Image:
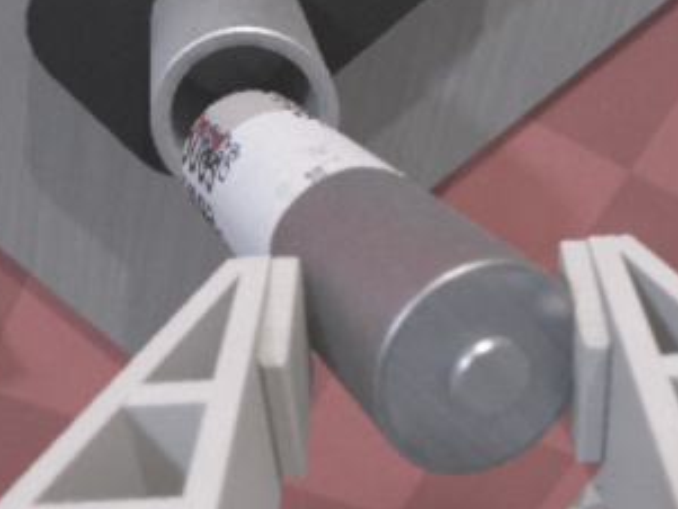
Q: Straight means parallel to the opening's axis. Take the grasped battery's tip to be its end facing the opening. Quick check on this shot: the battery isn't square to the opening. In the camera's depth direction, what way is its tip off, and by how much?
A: Away from the camera, 5.7°

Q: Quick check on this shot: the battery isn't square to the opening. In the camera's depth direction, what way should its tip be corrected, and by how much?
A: Toward the camera, 5.7°

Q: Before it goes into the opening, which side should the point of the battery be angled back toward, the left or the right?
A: It should be angled back toward the right.

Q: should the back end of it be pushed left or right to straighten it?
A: left
